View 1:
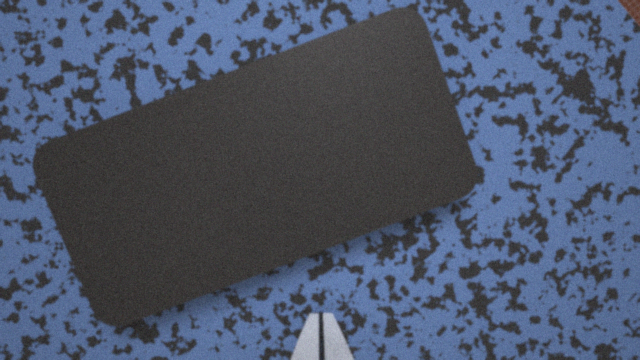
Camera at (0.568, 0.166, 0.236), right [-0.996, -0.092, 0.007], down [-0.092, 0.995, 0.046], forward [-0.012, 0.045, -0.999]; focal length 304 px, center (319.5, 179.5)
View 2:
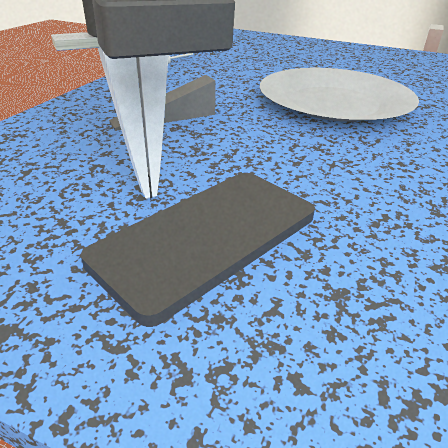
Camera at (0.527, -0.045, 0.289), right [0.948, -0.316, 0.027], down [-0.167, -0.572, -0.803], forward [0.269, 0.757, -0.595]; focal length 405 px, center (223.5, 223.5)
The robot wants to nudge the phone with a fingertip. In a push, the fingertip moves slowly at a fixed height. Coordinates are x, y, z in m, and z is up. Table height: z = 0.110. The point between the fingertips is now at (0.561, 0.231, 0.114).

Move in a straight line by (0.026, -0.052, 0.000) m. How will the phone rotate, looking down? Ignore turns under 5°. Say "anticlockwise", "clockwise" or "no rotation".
no rotation
